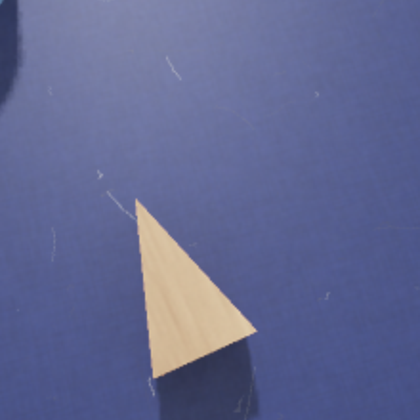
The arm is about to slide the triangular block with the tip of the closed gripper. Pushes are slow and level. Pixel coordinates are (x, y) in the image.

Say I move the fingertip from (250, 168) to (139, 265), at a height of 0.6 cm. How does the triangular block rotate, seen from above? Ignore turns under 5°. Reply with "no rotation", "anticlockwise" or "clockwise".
anticlockwise
